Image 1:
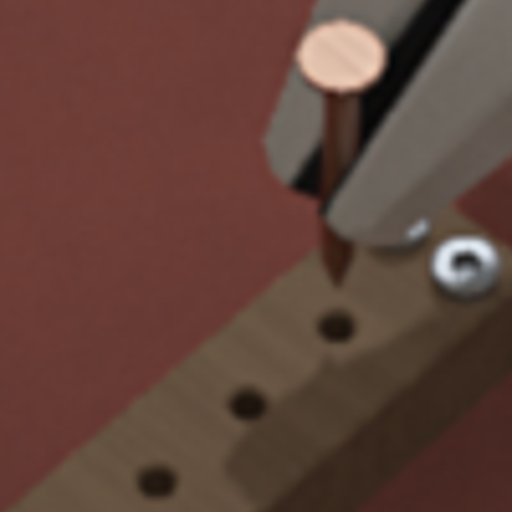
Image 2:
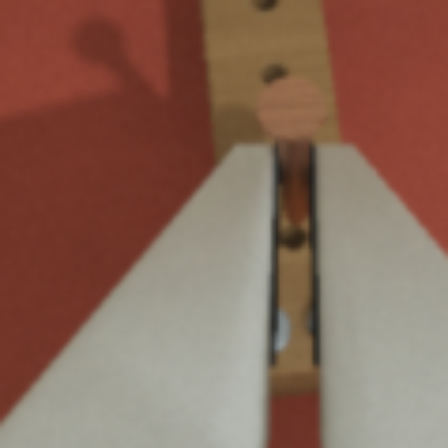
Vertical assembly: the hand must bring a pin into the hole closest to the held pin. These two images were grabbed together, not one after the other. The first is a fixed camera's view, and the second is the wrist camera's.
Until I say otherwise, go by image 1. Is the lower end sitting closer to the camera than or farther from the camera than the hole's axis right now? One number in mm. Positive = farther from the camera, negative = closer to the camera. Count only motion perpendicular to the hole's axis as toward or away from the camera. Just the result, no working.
0.7
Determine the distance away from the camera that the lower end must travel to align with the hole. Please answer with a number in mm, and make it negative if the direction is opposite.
-0.7
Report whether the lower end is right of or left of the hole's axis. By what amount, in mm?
left, 0.1 mm
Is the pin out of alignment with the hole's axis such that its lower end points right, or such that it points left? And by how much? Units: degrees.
0°
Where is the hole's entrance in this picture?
[337, 326]
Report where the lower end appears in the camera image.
[337, 288]
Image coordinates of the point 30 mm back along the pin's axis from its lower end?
[340, 71]
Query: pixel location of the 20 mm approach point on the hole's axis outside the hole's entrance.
[339, 183]
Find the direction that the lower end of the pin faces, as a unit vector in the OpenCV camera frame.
[0.02, 0.43, 0.90]
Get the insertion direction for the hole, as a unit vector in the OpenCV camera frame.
[0.01, 0.46, 0.89]
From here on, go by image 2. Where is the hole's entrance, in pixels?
[292, 236]
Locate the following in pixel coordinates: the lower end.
[297, 226]
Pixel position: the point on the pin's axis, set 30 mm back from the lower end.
[291, 116]
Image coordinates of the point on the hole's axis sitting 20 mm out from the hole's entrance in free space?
[292, 174]
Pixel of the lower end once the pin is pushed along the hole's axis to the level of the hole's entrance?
[297, 238]
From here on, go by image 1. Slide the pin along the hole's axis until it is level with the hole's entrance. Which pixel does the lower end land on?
[336, 320]
